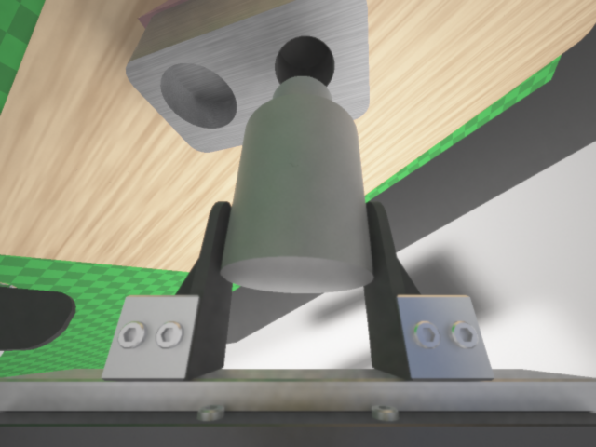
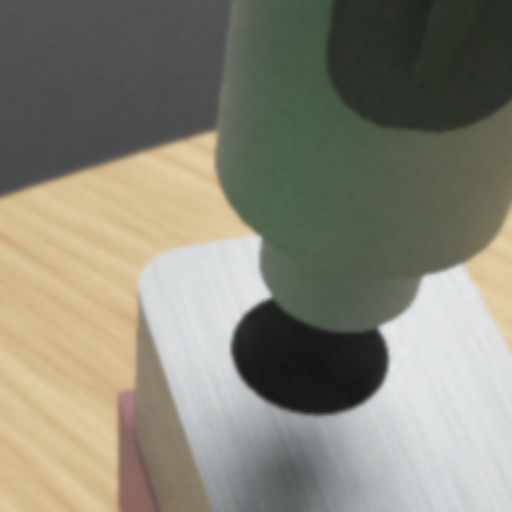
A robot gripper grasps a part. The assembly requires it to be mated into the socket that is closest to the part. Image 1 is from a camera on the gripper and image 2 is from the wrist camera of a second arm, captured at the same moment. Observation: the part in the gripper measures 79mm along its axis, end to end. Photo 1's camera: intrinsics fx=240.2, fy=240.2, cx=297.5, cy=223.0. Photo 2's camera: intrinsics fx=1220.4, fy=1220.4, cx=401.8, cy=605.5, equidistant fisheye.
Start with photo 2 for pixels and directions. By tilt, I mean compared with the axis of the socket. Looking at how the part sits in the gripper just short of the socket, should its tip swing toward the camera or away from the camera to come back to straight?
Its tip should swing 2° toward the camera.
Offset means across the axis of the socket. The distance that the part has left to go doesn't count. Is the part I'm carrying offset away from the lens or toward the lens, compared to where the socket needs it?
It's offset toward the lens.
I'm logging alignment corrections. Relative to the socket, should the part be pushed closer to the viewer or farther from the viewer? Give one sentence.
It should be pushed farther from the viewer.
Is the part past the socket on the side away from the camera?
No
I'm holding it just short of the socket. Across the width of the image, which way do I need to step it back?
To the left.
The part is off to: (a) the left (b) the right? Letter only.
b
